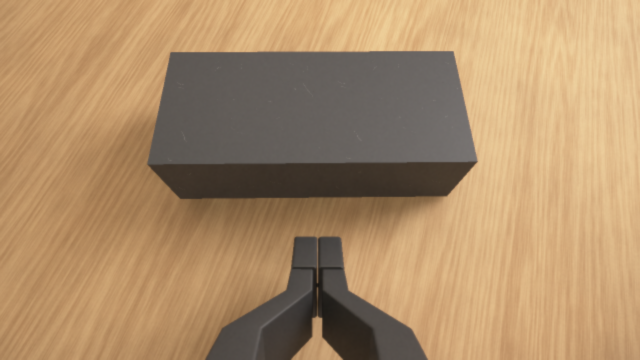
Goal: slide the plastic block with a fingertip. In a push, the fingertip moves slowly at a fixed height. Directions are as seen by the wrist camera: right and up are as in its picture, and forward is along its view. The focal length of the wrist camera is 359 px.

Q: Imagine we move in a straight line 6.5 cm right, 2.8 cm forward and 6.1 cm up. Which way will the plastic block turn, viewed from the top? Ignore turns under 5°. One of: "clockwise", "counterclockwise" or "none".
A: counterclockwise

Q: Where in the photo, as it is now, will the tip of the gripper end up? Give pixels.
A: [449, 124]
